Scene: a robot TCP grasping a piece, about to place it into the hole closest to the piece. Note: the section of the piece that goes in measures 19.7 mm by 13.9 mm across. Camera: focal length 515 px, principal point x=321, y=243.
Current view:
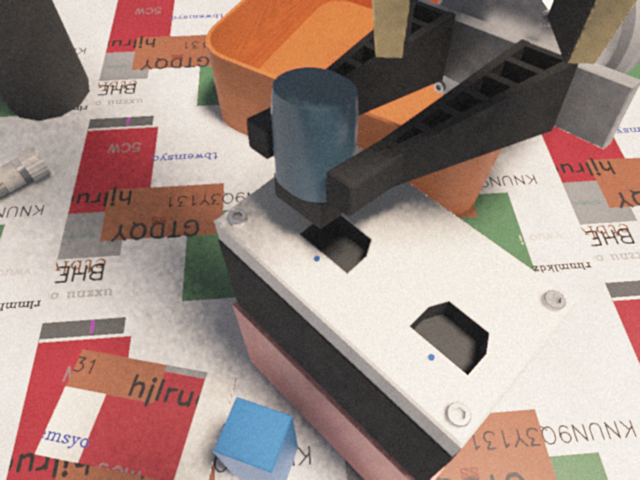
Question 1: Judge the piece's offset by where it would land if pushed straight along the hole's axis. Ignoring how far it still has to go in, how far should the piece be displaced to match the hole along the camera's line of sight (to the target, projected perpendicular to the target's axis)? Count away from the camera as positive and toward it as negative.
-6.6 mm
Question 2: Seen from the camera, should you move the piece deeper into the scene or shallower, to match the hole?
Shallower
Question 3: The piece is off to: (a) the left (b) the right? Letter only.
a
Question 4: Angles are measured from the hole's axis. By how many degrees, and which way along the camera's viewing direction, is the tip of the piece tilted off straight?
11° toward the camera
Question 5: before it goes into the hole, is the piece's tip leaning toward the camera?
yes
